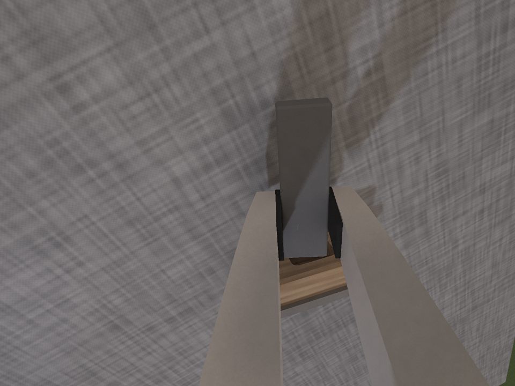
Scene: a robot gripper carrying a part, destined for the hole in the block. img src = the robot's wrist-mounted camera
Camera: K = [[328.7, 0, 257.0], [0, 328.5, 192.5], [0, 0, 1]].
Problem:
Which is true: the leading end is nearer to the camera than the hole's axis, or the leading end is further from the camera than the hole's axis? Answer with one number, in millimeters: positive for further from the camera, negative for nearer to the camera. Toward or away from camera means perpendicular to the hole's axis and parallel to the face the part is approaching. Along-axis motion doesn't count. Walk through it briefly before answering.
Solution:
Leading end at (304, 252), hole at (310, 252)
Gap along the axis ≈ 9.3 mm
Pushed straight in, it lands at (304, 267)
Its miss has a component of 15.0 px nearer to the camera
Scale that way ≈ 1.53 px/mm
Offset = 15.0 / 1.53 = 9.8 mm
Answer: -9.8
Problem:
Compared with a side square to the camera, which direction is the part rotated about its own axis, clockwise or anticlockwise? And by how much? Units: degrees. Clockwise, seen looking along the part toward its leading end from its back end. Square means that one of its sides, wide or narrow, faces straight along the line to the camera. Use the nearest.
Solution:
anticlockwise, 5°
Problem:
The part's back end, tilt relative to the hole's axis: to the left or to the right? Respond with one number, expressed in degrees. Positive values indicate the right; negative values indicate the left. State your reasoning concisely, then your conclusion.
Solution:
Leading end at (304, 252)
50 mm back along its center line: (303, 150)
If it were straight, that would be at (305, 151)
The difference has a component of 2.2 px to the left
At about 2.77 px/mm, that's 2.2 / 2.77 = 0.8 mm
Its back end leans asin(0.8 / 50) = 1° that way, so its leading end points to the right
Answer: -1
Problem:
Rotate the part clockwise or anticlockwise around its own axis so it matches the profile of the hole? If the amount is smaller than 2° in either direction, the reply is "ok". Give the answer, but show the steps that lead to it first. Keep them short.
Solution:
Across its leading end, its midline runs from (285, 253) to (324, 251)
Matched to the hole, that would run from (286, 257) to (322, 247)
So it's rolled about 19° clockwise
Answer: anticlockwise
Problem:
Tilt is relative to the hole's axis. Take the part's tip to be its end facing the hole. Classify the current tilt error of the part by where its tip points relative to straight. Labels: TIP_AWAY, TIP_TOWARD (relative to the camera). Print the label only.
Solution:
TIP_TOWARD
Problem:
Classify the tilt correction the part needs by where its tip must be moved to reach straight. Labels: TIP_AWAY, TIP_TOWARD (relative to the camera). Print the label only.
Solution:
TIP_AWAY
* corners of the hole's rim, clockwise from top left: (284, 250), (326, 238), (337, 253), (293, 266)
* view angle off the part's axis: 48°
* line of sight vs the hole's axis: 46°
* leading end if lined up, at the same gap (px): (310, 237)
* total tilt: 2°
